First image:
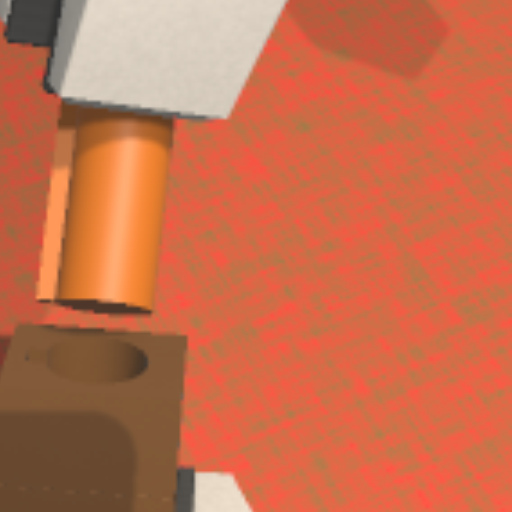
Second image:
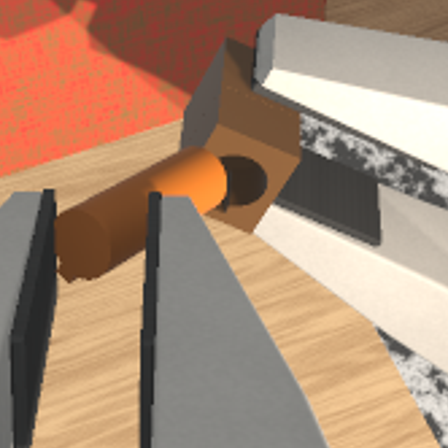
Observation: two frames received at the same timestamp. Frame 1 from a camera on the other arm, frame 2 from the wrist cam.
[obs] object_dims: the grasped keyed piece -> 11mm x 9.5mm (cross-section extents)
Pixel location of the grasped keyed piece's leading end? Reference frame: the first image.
(103,307)
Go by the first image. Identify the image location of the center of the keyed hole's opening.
(96,359)
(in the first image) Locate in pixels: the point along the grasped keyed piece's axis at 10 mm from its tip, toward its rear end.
(115,204)
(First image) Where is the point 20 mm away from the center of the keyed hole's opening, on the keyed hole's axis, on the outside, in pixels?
(105,153)
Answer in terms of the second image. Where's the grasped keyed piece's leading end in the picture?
(198,177)
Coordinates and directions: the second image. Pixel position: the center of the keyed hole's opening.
(234,181)
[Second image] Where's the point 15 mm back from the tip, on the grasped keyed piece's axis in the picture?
(139,211)
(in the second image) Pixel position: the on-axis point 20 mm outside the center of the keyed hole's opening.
(228,275)
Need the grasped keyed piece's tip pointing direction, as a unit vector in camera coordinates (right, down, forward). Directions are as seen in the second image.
[0.58, -0.22, 0.78]
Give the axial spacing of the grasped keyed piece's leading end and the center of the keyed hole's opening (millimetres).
2.7
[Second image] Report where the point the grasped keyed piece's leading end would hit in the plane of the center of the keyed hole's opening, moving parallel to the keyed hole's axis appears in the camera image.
(200,166)
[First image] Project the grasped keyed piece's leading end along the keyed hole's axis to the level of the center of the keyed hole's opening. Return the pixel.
(102,333)
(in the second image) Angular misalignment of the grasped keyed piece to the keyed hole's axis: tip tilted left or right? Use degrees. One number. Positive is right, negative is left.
+29
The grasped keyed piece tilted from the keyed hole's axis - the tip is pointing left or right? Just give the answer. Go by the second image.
right
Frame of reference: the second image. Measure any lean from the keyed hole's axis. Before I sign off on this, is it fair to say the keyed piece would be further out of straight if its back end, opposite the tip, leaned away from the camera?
No
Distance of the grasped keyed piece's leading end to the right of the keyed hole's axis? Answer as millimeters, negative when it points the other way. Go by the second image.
-5.3
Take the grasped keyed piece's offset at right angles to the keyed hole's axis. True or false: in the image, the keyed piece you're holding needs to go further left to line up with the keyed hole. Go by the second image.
False
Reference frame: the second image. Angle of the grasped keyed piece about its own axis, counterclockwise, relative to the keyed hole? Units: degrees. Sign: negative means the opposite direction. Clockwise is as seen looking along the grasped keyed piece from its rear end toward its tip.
0
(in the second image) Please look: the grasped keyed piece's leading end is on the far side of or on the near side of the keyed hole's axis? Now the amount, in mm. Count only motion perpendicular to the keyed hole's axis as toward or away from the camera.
2.1 mm to the near side
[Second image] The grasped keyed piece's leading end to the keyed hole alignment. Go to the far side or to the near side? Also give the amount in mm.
2.1 mm to the far side
